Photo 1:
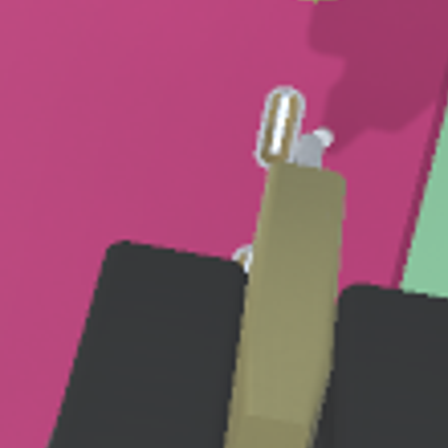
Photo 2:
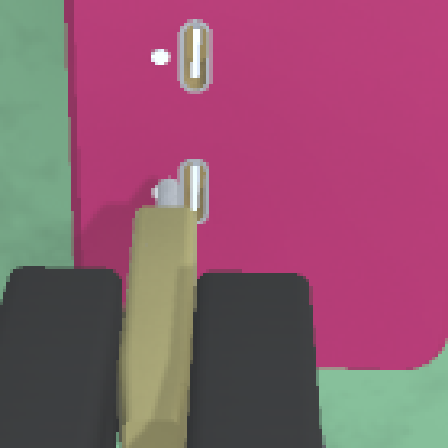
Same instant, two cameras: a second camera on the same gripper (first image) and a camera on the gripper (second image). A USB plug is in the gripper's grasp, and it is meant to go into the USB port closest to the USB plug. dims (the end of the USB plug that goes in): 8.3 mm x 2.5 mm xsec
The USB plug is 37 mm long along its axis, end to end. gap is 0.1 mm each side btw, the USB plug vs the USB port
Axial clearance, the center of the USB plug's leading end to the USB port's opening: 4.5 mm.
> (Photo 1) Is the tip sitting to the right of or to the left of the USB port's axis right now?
Right
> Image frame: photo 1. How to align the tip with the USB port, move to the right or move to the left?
Left
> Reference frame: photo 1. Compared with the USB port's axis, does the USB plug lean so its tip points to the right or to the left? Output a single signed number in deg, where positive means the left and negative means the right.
-1
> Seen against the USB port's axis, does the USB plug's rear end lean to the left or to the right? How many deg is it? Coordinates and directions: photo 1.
Left, 1 deg
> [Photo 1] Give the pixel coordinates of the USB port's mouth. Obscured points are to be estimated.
(280, 129)
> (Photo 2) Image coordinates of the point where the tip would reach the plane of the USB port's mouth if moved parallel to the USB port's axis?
(171, 184)
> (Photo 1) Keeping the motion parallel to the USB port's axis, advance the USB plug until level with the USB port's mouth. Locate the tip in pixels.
(307, 143)
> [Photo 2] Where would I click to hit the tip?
(168, 205)
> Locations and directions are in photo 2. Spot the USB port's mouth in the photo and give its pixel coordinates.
(194, 192)
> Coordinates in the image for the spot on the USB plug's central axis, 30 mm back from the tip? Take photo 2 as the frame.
(155, 390)
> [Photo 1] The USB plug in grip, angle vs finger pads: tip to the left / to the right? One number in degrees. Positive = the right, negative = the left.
1
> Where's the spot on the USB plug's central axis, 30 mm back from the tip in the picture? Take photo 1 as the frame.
(276, 387)
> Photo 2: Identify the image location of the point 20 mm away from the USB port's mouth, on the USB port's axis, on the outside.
(186, 297)
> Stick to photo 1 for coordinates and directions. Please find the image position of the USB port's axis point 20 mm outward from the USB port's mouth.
(263, 256)
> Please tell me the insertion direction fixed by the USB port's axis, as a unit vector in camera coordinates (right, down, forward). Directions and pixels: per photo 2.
[0.01, -0.36, 0.93]
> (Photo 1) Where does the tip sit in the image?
(304, 169)
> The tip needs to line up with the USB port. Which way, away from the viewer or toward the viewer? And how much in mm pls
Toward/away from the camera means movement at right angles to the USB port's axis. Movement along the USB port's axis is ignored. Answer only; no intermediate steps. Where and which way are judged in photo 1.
Toward, 1.3 mm
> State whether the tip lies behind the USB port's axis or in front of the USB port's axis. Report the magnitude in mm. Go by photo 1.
Behind, 1.3 mm
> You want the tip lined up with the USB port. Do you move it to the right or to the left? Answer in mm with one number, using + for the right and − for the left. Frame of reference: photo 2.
3.0
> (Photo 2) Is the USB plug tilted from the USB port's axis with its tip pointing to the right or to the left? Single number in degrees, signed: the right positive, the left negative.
-1
